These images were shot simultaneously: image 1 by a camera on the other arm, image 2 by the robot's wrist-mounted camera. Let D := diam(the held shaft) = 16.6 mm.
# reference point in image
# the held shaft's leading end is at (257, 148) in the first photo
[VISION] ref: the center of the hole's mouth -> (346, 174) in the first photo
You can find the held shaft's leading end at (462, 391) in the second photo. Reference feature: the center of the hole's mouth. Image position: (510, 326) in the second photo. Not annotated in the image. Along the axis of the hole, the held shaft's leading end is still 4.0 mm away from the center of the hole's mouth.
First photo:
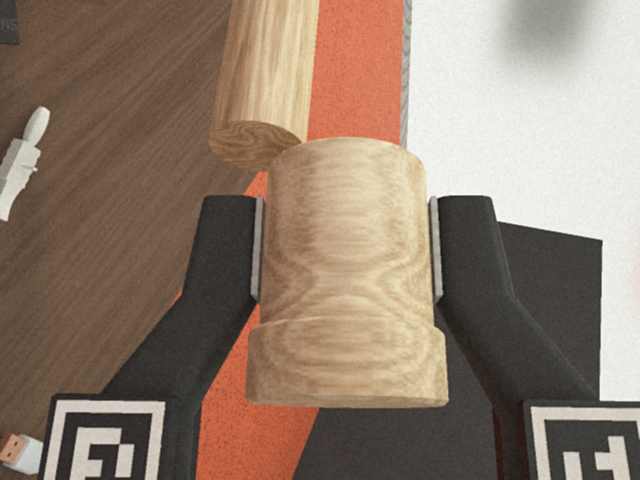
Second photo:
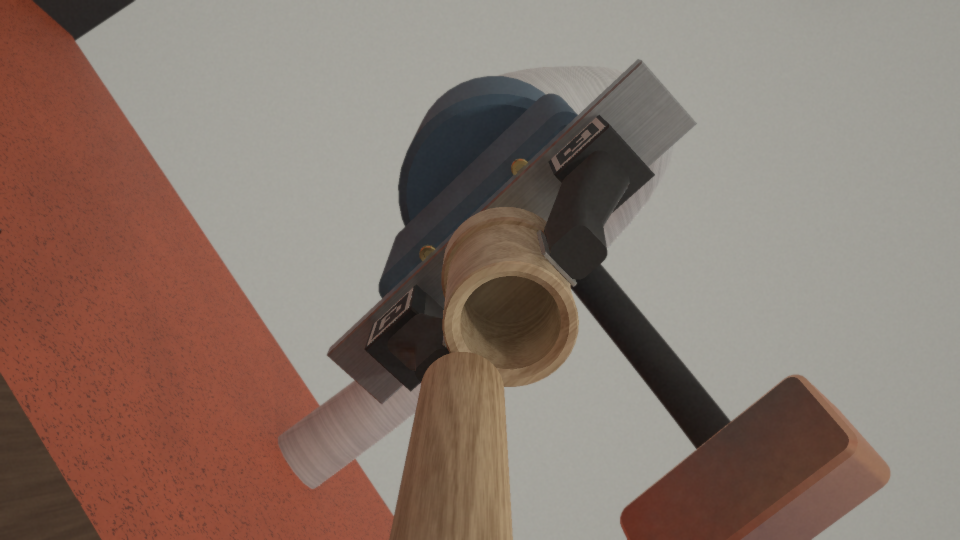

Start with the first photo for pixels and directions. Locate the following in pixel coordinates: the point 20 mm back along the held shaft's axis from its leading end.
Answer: (269, 56)
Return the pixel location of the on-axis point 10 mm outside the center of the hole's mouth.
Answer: (346, 124)
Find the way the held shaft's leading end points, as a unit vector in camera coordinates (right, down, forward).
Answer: [-0.06, 0.92, -0.39]
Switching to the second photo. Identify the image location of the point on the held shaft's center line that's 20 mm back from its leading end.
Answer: (459, 436)
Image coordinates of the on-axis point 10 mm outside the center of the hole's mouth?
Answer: (512, 347)
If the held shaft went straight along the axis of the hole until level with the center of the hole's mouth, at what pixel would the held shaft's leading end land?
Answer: (462, 381)
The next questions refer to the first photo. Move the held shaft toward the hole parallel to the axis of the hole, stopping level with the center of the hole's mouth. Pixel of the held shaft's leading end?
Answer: (256, 169)
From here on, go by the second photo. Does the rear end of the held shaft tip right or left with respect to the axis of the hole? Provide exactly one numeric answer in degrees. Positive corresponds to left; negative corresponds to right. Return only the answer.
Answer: 0
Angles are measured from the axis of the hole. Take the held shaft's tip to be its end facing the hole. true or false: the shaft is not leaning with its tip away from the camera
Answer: false
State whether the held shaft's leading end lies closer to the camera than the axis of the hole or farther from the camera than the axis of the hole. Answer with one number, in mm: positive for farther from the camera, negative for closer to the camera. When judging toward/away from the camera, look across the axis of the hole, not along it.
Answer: 12
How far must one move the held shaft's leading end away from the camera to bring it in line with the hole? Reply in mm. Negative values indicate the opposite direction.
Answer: -12
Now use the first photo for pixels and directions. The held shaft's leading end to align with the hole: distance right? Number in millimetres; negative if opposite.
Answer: 15
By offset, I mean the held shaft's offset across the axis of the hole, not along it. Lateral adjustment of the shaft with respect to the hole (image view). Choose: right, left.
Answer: Right
